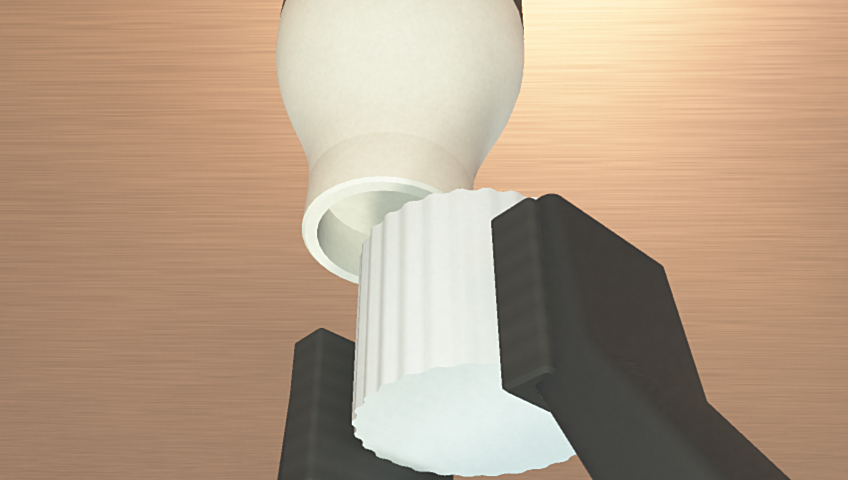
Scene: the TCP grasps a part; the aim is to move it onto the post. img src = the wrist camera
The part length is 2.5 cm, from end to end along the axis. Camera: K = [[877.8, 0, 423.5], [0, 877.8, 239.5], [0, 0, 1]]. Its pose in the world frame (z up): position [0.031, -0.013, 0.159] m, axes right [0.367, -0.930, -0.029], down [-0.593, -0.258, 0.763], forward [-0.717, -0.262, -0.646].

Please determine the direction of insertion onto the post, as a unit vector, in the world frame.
[0.00, 0.00, -1.00]
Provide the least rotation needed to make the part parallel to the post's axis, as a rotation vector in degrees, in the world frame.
[-3, 2, 0]
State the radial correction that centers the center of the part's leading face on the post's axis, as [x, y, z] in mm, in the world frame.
[-6.6, 11.0, 0.0]
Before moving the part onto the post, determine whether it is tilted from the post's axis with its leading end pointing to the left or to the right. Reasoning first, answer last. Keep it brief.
Leading end at [473, 261]
20 mm back along its center line: [479, 387]
If it were straight, that would be at [474, 383]
The difference has a component of 5.6 px to the right
At about 7.77 px/mm, that's 5.6 / 7.77 = 0.7 mm
Its tail end leans asin(0.7 / 20) = 2° that way, so its leading end points to the left
Answer: Left
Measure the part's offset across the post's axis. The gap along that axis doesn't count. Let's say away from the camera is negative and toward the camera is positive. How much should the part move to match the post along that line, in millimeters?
-2.3 mm
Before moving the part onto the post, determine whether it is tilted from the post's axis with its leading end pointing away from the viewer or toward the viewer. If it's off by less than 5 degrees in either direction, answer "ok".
ok
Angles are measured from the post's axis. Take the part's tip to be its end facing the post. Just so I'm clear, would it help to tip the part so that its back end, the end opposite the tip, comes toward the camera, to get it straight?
Yes
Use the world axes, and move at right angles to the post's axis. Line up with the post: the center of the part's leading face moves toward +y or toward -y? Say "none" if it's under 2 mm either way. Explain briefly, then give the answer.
Move to the right ≈ -12.7 mm, along [0.35, -0.94, 0.00]
Move away from the viewer ≈ 2.3 mm, along [-0.94, -0.35, 0.00]
y: -12.7 × -0.94 + 2.3 × -0.35 = 11.1 mm
Answer: +y
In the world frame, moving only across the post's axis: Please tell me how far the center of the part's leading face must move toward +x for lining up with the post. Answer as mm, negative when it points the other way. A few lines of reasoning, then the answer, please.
Move to the right ≈ -12.7 mm, along [0.35, -0.94, 0.00]
Move away from the viewer ≈ 2.3 mm, along [-0.94, -0.35, 0.00]
x: -12.7 × 0.35 + 2.3 × -0.94 = -6.6 mm
Answer: -6.6
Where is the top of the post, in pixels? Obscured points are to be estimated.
[387, 238]
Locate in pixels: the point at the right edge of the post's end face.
[469, 241]
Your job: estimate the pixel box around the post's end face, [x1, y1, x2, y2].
[305, 181, 469, 288]
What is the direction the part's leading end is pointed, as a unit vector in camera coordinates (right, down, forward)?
[-0.01, -0.79, 0.61]
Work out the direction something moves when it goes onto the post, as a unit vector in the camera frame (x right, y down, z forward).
[0.03, -0.76, 0.65]
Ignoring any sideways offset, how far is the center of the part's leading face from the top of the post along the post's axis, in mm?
5.7 mm
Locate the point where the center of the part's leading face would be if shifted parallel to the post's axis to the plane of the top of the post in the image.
[472, 231]
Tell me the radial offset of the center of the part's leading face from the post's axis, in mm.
12.9 mm
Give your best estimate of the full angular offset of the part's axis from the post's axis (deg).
3 degrees
